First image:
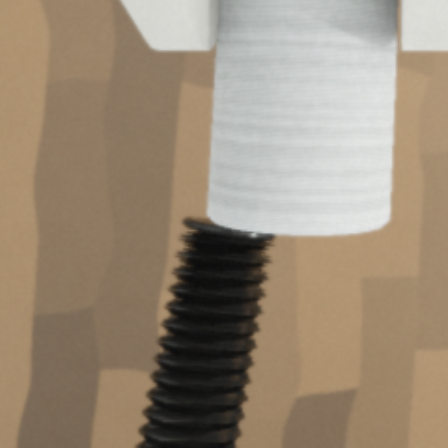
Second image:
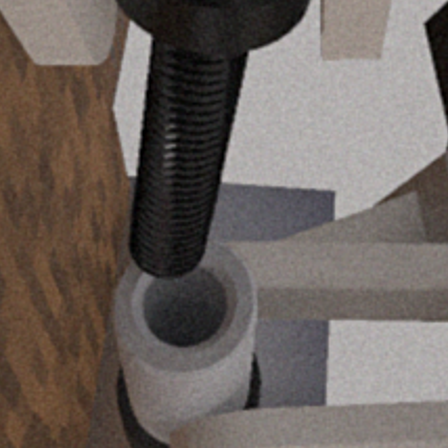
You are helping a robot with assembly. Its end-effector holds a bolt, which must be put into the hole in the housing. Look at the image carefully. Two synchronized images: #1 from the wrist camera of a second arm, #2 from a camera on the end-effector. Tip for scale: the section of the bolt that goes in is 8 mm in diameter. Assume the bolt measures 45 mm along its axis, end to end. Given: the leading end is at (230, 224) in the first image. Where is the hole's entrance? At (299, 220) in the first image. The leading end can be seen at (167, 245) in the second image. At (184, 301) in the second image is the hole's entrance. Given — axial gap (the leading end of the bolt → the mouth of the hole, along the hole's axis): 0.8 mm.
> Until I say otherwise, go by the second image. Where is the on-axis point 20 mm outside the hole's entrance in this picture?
(180, 219)

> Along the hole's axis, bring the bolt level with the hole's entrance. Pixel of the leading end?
(167, 248)

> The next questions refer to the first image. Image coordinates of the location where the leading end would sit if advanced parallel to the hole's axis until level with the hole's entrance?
(230, 214)

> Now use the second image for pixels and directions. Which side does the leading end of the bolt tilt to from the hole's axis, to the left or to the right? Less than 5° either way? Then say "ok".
Left

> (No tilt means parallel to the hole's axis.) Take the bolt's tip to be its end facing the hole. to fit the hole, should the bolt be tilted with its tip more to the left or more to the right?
right

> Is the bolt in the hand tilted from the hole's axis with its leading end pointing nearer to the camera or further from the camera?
Nearer

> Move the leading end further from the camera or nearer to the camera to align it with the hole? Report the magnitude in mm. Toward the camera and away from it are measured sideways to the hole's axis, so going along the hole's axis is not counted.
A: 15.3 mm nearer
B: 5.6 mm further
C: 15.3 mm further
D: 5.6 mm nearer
D

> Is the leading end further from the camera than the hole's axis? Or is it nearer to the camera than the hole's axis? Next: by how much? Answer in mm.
Further, 5.6 mm

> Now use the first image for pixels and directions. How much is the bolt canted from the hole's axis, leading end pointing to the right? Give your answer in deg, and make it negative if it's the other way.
8
